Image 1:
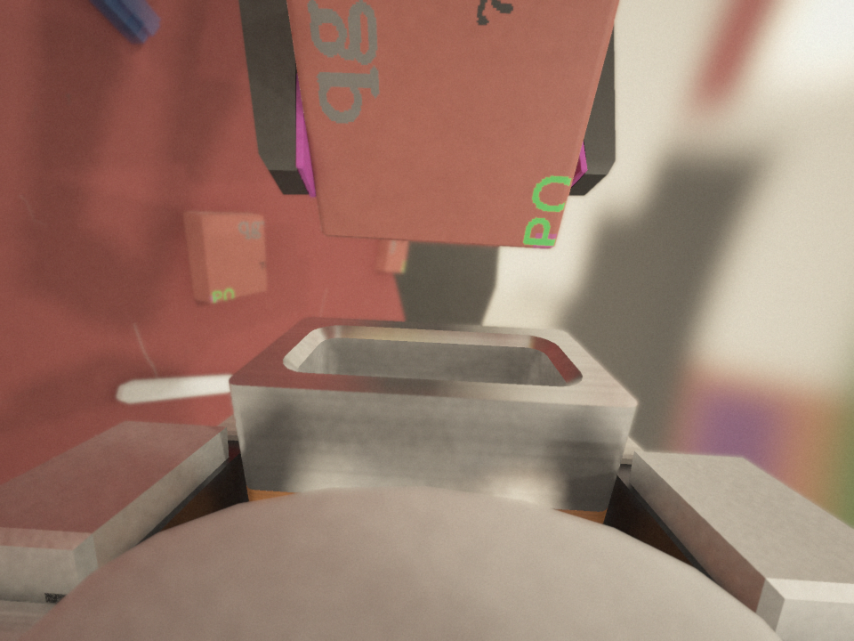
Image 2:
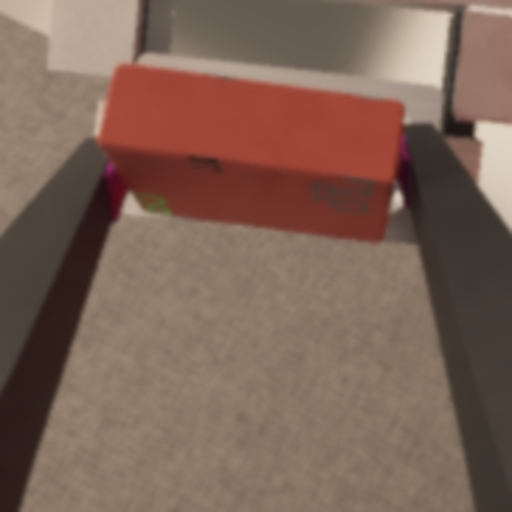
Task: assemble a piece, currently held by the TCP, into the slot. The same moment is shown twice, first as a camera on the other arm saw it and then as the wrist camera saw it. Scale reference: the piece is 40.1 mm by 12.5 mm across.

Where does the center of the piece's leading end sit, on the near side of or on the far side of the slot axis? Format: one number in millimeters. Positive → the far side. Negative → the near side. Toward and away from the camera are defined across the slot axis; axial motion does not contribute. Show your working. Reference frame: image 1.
Leading end at [437, 231], slot at [432, 350]
Gap along the axis ≈ 20.0 mm
Pushed straight in, it lands at [432, 332]
Its miss has a component of 17.7 px to the far side
Scale that way ≈ 2.01 px/mm
Offset = 17.7 / 2.01 = 8.8 mm
Answer: +8.8
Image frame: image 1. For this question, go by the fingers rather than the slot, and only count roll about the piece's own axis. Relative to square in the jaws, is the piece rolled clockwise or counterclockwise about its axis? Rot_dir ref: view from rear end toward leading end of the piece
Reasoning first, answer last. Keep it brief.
Across its leading end, its midline runs from [334, 225] to [544, 237]
Square in the fingers, that would run from [329, 232] to [538, 230]
So it's rolled about 11° clockwise
Answer: clockwise
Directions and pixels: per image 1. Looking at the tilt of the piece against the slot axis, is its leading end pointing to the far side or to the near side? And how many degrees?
15° to the far side
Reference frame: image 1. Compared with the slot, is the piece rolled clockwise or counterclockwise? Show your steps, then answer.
Across its leading end, its midline runs from [334, 225] to [544, 237]
Matched to the slot, that would run from [333, 226] to [543, 236]
So it's rolled about 2° clockwise
Answer: clockwise
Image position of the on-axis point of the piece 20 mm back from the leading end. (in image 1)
[444, 101]
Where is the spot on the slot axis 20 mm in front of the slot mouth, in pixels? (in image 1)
[438, 235]
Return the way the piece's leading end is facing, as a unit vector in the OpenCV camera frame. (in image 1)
[-0.03, 0.83, 0.56]
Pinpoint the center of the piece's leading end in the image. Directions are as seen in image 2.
[267, 192]
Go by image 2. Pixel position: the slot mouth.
[282, 148]
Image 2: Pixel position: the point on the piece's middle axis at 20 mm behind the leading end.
[259, 152]
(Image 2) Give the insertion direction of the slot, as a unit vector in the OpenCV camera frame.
[-0.03, 0.09, 1.00]
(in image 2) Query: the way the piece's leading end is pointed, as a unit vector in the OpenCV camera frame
[-0.06, 0.34, 0.94]
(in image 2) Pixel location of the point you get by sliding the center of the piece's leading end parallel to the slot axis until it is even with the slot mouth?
[277, 196]
